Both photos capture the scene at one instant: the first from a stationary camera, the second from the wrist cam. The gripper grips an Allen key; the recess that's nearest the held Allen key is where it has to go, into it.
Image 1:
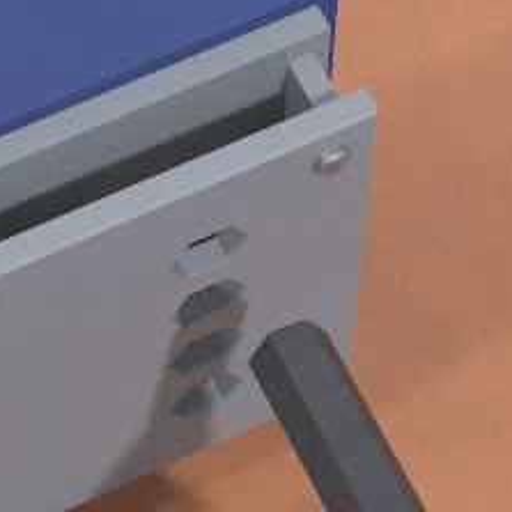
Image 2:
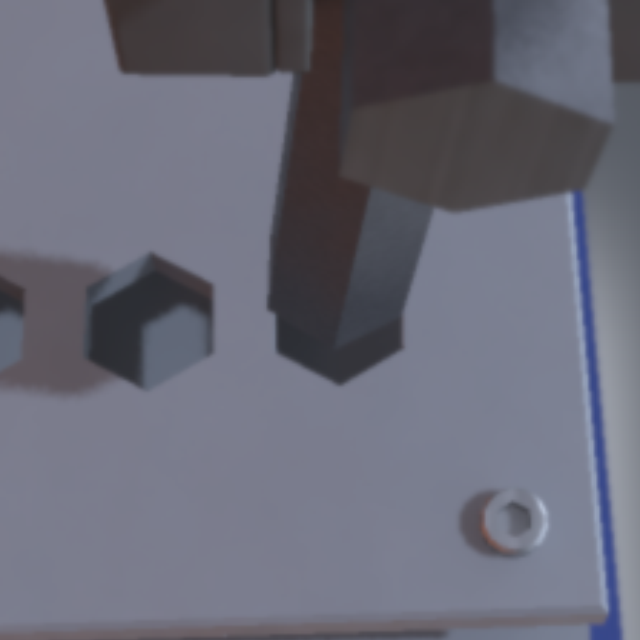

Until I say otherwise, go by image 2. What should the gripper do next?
Tilt the Allen key's tail end 5° to the left, pivoting on its leading end. Roll it 3° anticlockwise, as seen from its tail end. Shift the Allen key 2.6 mm away from the viewer. Then guide it straight in.
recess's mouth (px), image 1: (209, 253)
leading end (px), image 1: (285, 343)
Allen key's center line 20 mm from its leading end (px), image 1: (372, 503)
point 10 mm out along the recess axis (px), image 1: (251, 331)
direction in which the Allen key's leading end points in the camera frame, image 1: [-0.38, -0.67, 0.64]
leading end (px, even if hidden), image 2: (334, 280)
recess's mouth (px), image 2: (338, 315)
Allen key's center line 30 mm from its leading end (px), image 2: (389, 26)
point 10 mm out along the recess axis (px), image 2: (337, 256)
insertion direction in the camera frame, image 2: [-0.01, 0.50, 0.87]
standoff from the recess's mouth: 12.6 mm
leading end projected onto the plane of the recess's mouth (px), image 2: (336, 353)
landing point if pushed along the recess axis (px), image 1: (231, 244)
